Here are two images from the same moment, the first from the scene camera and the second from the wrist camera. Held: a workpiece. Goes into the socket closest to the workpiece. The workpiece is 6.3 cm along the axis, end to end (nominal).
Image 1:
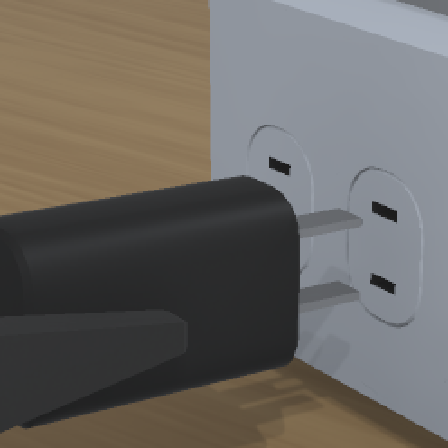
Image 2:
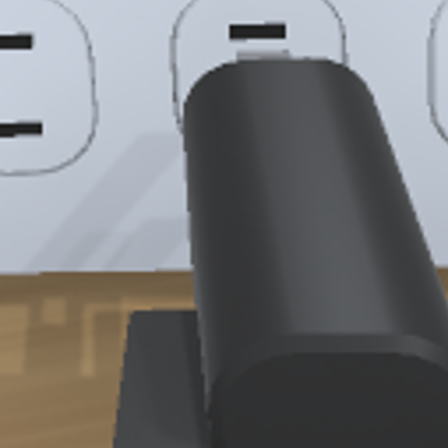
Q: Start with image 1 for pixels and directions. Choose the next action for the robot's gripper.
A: It's lined up and straight, so slide it straight in.
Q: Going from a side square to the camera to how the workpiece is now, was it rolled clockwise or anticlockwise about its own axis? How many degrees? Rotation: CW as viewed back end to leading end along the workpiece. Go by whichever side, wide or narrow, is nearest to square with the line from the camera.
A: Clockwise, 22 degrees
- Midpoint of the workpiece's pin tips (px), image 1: (351, 253)
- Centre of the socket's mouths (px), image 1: (383, 247)
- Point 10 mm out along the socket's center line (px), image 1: (334, 257)
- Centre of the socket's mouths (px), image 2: (258, 77)
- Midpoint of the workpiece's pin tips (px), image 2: (264, 102)
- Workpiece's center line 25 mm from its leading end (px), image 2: (288, 220)
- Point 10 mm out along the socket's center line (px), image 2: (267, 117)
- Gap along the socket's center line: 6.7 mm
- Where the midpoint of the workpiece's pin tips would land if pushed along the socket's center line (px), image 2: (258, 76)
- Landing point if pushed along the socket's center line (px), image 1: (383, 247)
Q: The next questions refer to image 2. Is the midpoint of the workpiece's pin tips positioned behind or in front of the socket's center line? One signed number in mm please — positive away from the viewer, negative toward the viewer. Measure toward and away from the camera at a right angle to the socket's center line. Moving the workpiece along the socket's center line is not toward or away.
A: -0.2
